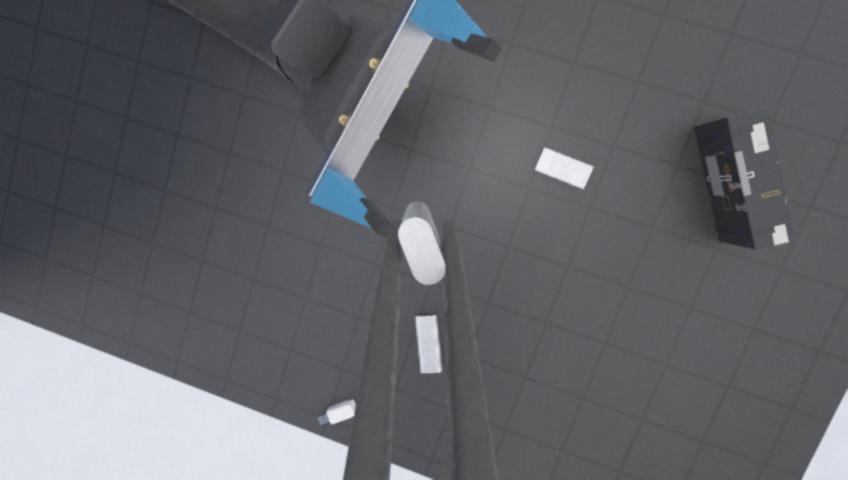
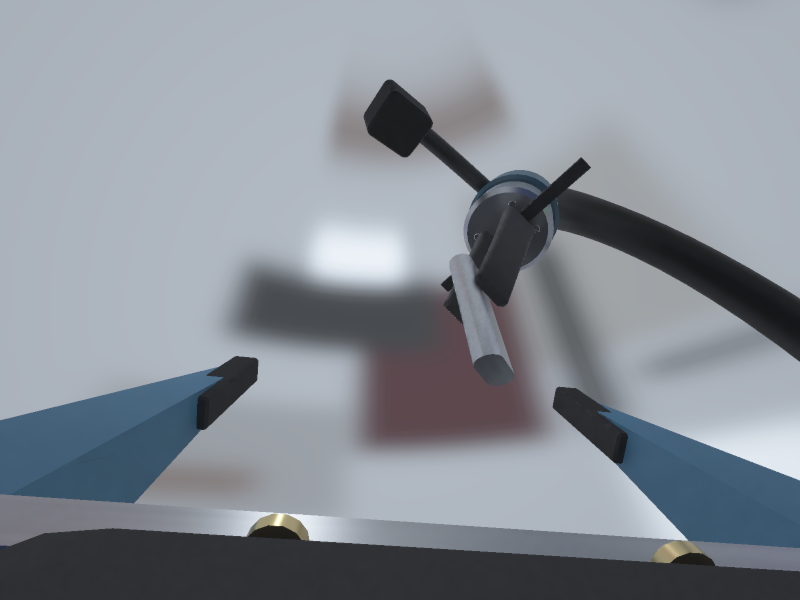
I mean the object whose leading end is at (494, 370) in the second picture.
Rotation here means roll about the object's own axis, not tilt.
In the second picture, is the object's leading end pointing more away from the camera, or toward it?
Toward
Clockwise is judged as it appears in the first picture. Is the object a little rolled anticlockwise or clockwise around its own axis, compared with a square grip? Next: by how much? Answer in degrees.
21° anticlockwise
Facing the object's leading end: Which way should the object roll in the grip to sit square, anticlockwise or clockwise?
Anticlockwise
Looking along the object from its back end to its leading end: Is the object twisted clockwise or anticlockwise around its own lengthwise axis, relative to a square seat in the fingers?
Anticlockwise
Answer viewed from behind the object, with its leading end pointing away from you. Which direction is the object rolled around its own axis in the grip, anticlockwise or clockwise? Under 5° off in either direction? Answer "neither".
Anticlockwise
